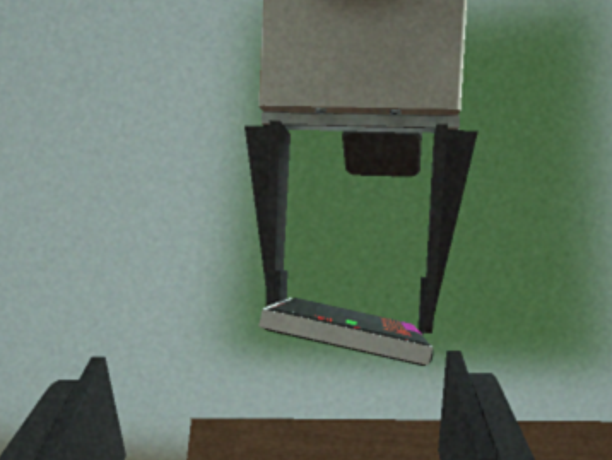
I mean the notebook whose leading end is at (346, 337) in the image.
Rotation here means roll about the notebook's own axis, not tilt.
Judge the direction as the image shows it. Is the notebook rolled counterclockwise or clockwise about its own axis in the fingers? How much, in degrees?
clockwise, 9.8 deg
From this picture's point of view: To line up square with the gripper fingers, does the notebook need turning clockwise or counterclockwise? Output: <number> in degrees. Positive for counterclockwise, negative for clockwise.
9.8
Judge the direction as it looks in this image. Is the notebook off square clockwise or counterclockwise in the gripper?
clockwise
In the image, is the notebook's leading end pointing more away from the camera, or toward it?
toward
